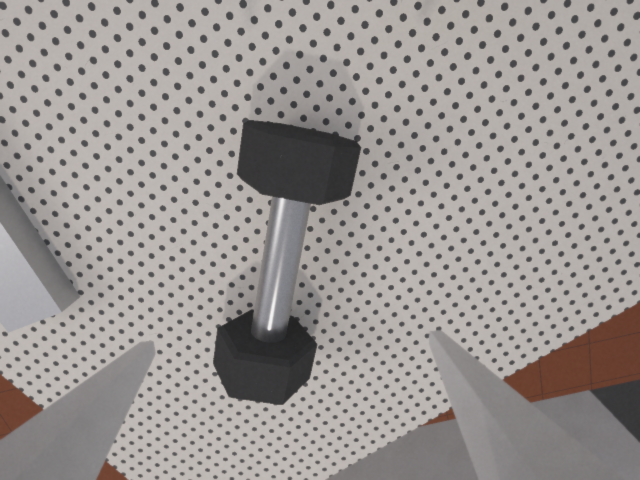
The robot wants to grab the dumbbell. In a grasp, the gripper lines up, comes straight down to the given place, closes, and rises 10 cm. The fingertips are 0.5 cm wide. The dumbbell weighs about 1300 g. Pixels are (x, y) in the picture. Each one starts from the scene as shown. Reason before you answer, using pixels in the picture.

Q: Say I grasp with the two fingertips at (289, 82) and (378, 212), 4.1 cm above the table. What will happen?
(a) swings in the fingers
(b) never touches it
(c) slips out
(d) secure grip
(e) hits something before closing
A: Way in: clear.
The fingers overlap it by 1.9 cm from their tips.
They meet a corner or a slope.
That's too steep for friction to hold.
Answer: c

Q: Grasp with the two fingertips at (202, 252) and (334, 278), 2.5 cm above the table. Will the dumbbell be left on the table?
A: Way in: clear.
The fingers overlap it by 1.7 cm from their tips.
Width at the pads: 2.3 cm
Once gripped, the pads press on it head-on.
Weight: about 1300 g
Center of mass: (280, 265), 0.4 cm horizontally from the middle of where it's gripped
The pads can hold that.
Answer: No
